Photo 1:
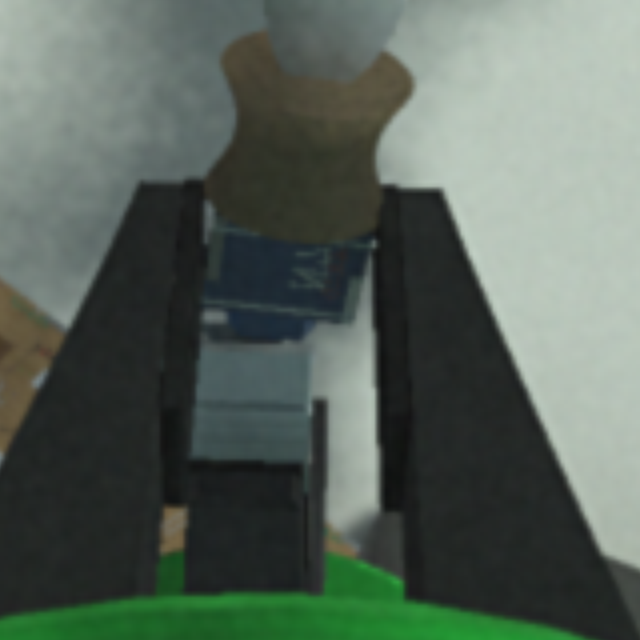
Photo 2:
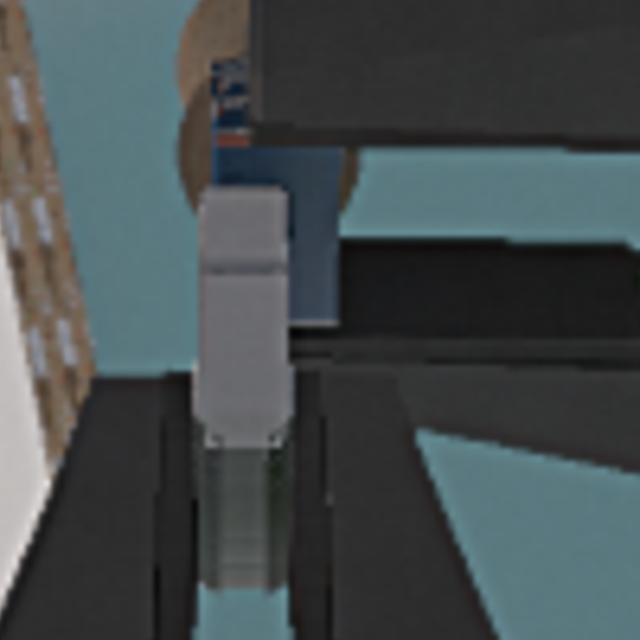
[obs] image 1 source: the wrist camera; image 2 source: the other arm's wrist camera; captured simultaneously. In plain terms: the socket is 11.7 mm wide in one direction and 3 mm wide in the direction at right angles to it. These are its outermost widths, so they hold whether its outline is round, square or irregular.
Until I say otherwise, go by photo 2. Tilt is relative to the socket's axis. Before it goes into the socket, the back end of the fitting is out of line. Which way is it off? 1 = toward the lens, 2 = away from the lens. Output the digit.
2
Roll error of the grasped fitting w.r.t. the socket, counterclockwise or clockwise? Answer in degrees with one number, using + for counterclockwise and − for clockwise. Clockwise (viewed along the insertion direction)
1
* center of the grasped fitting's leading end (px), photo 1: (269, 332)
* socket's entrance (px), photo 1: (246, 333)
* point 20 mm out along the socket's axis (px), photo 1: (247, 189)
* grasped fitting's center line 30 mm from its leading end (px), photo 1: (312, 102)
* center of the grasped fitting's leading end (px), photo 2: (279, 280)
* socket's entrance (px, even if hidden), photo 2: (242, 275)
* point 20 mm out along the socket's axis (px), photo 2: (242, 111)
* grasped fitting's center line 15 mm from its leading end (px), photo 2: (271, 176)
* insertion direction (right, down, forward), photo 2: [0.00, 0.59, -0.81]
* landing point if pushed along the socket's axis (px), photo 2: (279, 304)
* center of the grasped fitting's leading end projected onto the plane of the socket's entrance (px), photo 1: (269, 351)
